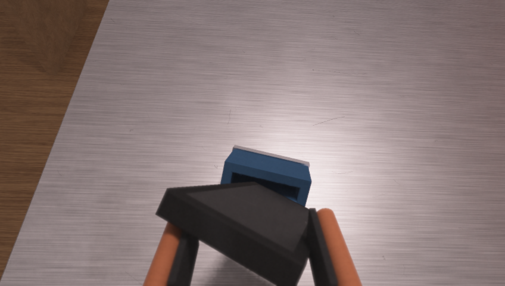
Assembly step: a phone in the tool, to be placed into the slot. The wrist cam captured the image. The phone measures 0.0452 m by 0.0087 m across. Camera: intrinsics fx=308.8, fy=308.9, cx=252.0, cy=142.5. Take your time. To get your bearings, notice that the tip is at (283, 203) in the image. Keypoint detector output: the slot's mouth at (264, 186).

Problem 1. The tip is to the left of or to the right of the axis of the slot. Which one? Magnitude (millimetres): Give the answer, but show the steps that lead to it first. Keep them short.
Tip at (283, 203), slot at (264, 186)
Gap along the axis ≈ 13.6 mm
Pushed straight in, it lands at (283, 195)
Its miss has a component of 20.4 px right
Scale that way ≈ 1.51 px/mm
Offset = 20.4 / 1.51 = 13.5 mm
So: Right, 13.5 mm

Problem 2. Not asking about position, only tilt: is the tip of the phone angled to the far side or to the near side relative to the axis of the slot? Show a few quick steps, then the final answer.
Tip at (283, 203)
50 mm back along its center line: (267, 213)
If it were straight, that would be at (282, 245)
The difference has a component of 27.7 px to the near side
At about 1.98 px/mm, that's 27.7 / 1.98 = 14.0 mm
Its tail end leans asin(14.0 / 50) = 16° that way, so its tip points to the far side
So: Far side

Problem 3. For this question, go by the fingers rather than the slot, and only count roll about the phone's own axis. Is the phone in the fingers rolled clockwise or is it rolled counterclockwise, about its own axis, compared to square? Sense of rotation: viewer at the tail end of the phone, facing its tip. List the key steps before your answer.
Across its tip, its midline runs from (252, 188) to (316, 220)
Square in the fingers, that would run from (249, 203) to (319, 204)
So it's rolled about 25° clockwise
So: Clockwise

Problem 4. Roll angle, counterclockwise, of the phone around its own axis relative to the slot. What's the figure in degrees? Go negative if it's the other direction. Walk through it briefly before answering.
Across its tip, its midline runs from (252, 188) to (316, 220)
Matched to the slot, that would run from (250, 194) to (318, 214)
So it's rolled about 10° clockwise
So: -10

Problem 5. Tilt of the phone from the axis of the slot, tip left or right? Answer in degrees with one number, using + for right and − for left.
10

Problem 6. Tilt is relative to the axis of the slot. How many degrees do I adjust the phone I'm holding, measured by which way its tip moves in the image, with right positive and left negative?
-10°

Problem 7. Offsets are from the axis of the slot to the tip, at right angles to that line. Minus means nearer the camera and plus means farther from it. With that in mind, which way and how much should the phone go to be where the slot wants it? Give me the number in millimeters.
-4.4 mm

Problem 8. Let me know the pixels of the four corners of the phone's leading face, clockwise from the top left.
(255, 183), (318, 214), (313, 225), (250, 193)

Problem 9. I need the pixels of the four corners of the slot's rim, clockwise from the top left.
(232, 172), (299, 188), (296, 201), (229, 185)

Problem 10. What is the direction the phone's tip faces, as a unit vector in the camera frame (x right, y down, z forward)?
[0.25, 0.10, 0.96]
